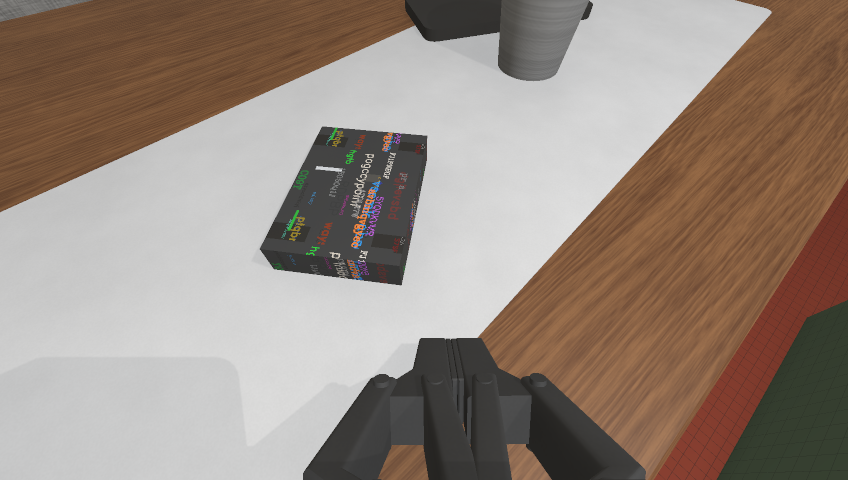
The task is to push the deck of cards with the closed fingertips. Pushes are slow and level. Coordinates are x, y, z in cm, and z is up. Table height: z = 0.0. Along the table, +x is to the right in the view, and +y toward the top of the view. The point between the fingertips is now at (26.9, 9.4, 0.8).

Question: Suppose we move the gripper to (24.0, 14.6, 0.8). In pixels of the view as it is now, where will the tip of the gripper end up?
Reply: (382, 243)

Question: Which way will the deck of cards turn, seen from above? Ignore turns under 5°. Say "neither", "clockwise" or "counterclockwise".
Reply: neither
